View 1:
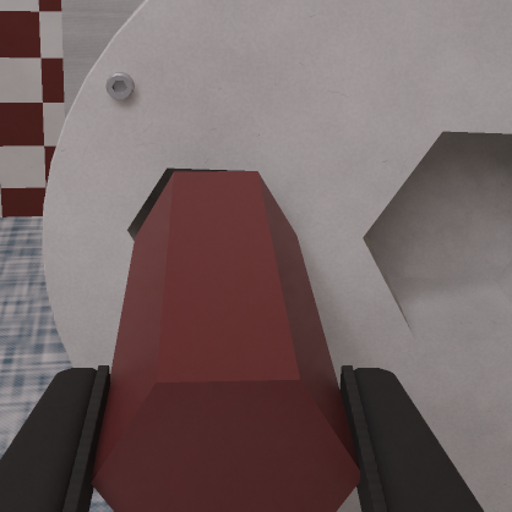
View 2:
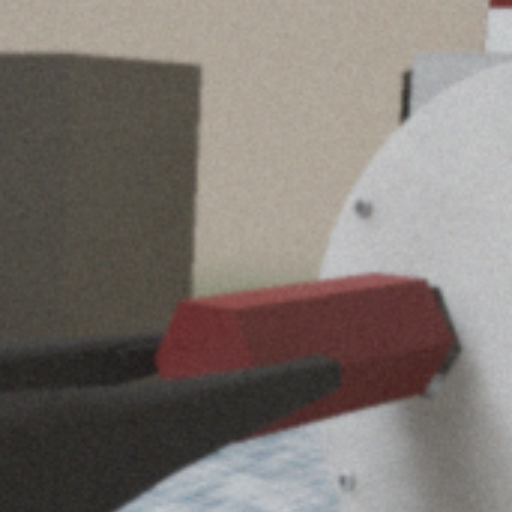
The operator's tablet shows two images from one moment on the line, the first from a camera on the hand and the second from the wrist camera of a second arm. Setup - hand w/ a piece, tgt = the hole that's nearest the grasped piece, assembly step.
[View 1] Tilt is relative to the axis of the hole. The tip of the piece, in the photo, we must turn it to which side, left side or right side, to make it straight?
right
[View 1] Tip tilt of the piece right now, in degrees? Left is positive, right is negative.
+1.8°
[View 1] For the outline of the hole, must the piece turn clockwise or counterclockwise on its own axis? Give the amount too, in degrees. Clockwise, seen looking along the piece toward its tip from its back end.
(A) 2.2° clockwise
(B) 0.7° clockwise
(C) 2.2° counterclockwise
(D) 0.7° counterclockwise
A
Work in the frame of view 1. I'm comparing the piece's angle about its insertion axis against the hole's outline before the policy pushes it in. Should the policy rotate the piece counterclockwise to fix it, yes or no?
No.
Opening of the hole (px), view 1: (204, 232)
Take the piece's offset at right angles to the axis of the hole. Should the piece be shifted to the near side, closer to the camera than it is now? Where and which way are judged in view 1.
No
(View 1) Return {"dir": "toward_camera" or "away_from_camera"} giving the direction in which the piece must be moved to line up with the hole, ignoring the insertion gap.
{"dir": "away_from_camera"}
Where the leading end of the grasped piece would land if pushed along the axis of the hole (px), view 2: (418, 329)
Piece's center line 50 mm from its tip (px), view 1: (222, 370)
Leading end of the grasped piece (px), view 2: (398, 332)
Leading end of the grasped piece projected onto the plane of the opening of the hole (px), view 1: (216, 221)
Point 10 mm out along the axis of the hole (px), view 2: (387, 341)
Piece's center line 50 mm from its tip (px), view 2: (276, 356)
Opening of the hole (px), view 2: (409, 337)
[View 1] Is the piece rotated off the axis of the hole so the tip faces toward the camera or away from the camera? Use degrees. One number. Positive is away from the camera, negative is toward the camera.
-1.5
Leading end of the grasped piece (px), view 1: (216, 236)
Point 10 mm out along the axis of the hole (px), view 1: (203, 250)
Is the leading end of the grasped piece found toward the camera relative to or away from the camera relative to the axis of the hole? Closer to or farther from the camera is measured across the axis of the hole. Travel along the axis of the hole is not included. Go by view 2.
Toward
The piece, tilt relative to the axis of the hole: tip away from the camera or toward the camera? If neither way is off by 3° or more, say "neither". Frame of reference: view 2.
neither
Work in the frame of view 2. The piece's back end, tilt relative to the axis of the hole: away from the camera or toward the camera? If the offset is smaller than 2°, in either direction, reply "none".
none
